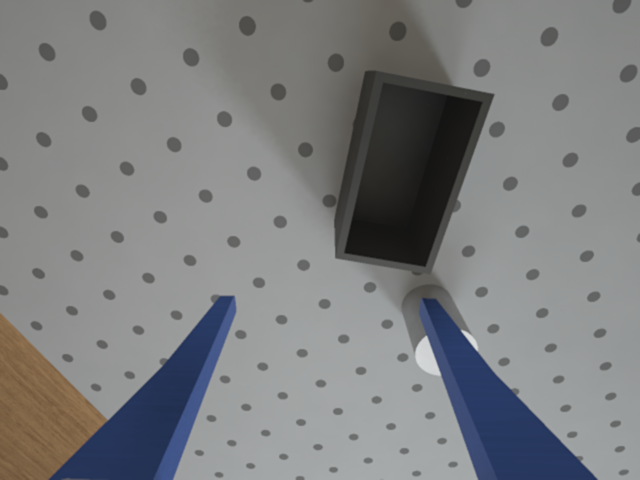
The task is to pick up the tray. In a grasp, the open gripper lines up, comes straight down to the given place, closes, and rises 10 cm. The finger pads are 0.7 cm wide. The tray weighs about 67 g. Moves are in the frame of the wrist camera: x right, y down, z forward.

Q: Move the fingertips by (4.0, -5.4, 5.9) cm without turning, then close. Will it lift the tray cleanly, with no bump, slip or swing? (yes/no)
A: yes
